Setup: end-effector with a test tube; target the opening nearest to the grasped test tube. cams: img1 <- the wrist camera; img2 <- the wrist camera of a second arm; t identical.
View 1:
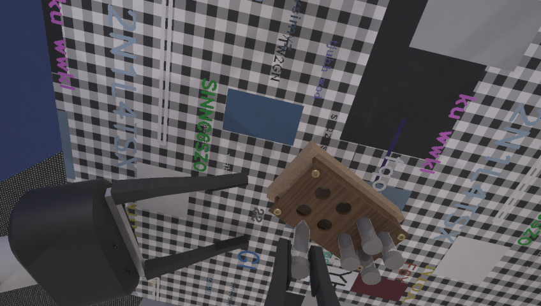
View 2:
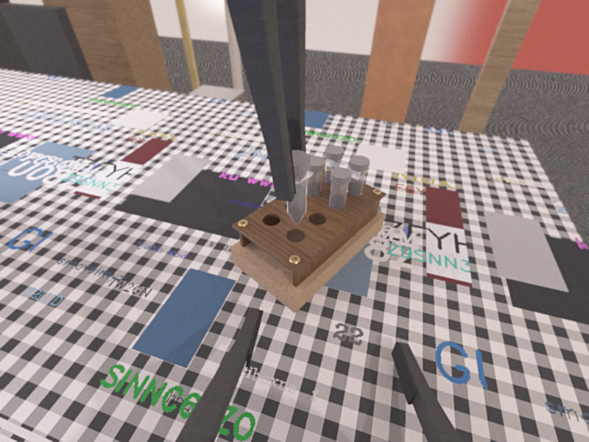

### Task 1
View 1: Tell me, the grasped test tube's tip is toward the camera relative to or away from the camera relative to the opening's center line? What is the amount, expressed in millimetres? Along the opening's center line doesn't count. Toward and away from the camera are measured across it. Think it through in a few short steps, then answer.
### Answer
View 1: tip at [303, 221], opening at [303, 210]
View 2: tip at [296, 222], opening at [295, 235]
Let g be the gap along the axis, d the offset away from view 1's camera, and s the offset to the right in view 1
s ≈ -1.1 mm
In view 1 it looks 8.0 mm out along the axis: 0.6 g + 0.8 d = 8.0
In view 2 it looks 0.6 mm across the axis (right is positive): 1.0 d - 0.02 s = 0.6
Solving: g = 12.6 mm, d = 0.6 mm
Answer: away, 0.6 mm
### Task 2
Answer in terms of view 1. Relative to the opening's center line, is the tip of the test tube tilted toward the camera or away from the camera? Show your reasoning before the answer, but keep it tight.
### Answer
If it were straight, the test tube would be seen about 39° from end-on
It's seen about 38° from end-on
Its back end leans 39 - 38 = 1° toward the camera, so its tip points away from the camera
Answer: away
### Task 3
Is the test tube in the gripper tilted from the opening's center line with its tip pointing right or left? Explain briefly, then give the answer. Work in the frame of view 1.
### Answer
Tip at [303, 221]
30 mm back along its center line: [300, 248]
If it were straight, that would be at [304, 249]
The difference has a component of 4.1 px left
At about 1.46 px/mm, that's 4.1 / 1.46 = 2.8 mm
Its back end leans asin(2.8 / 30) = 5° that way, so its tip points right
Answer: right
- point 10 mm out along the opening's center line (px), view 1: [304, 218]
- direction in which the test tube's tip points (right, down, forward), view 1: [0.18, -0.40, 0.90]
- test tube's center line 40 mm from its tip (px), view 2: [296, 171]
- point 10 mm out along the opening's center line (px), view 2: [295, 224]
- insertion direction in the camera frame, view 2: [-0.01, 0.75, 0.66]
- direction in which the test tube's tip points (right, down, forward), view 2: [0.01, 0.68, 0.73]
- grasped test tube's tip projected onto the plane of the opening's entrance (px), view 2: [296, 236]
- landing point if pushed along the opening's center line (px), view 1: [302, 211]
